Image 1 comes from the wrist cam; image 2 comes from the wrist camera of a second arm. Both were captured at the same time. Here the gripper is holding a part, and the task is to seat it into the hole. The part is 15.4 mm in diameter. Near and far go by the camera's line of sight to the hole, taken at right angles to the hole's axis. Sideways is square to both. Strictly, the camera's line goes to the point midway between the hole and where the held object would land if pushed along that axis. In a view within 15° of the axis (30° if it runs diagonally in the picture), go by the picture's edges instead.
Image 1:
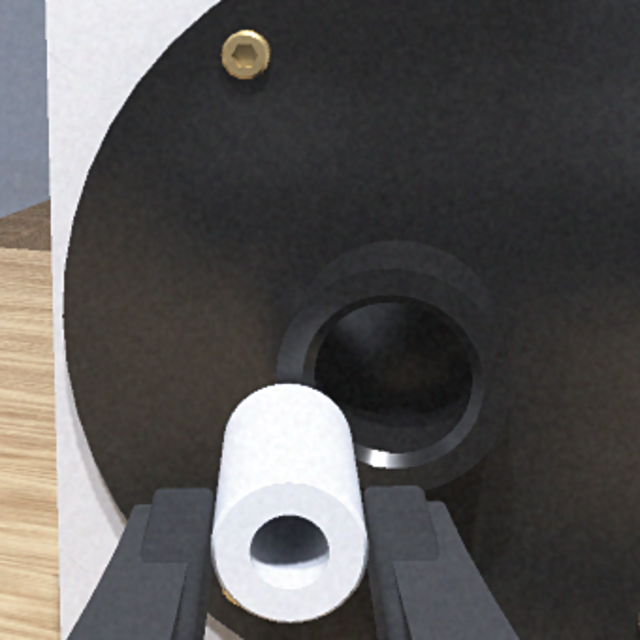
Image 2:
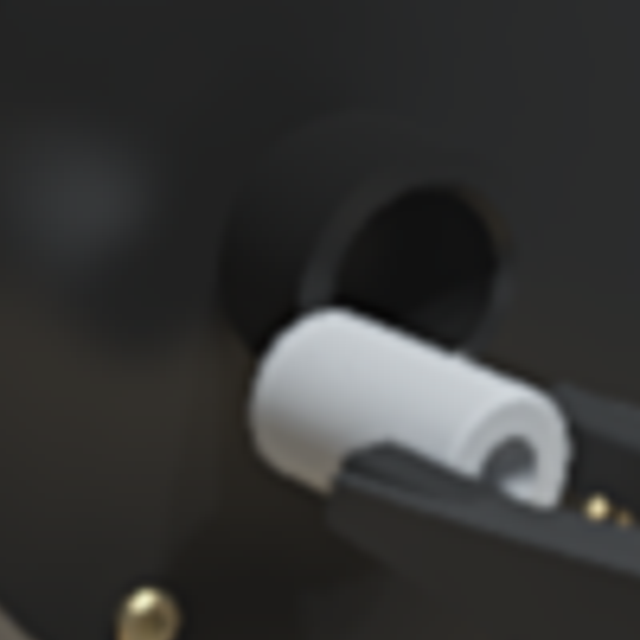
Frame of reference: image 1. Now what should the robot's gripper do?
Swing the part's rear end 8° left, pivoting on its tip. Move the part 10 mm right and 11 mm to the near side. Then guide it straight in.
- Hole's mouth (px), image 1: (391, 382)
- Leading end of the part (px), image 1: (287, 445)
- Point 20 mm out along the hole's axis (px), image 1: (381, 451)
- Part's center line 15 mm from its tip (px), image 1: (288, 503)
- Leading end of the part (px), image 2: (317, 393)
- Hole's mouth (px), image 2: (424, 288)
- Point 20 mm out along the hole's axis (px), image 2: (547, 352)
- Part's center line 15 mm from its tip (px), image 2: (426, 441)
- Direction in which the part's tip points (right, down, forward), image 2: [-0.74, -0.21, 0.64]
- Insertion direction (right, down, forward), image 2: [-0.64, -0.22, 0.74]
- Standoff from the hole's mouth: 1 mm
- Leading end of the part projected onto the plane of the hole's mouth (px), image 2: (310, 389)
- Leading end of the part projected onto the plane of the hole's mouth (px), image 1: (289, 441)
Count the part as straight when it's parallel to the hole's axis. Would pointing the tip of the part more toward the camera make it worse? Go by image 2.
Yes
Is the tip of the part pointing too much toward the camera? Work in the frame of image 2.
Yes
